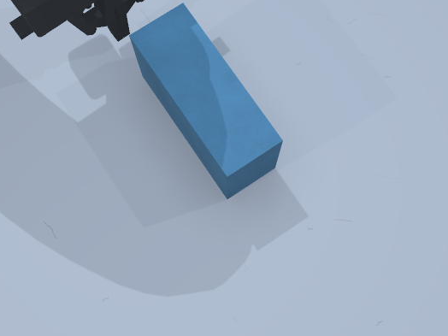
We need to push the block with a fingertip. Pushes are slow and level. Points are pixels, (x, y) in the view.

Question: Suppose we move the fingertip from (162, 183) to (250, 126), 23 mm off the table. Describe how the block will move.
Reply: It slides, and turns counterclockwise by about 55° (seen from above).
